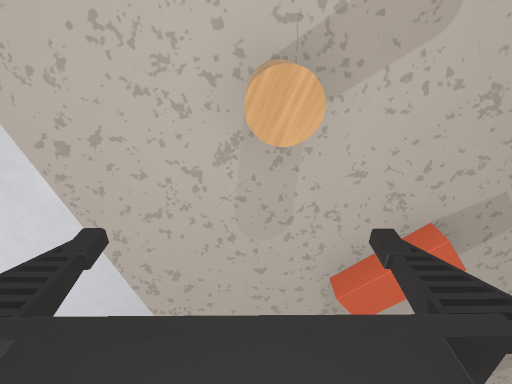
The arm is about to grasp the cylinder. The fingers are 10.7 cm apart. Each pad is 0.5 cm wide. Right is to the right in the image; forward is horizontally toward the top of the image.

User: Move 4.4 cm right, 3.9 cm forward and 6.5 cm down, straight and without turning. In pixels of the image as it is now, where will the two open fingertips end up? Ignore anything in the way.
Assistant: [224, 104] and [417, 106]

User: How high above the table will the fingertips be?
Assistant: 3.7 cm

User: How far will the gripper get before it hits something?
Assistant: All the way
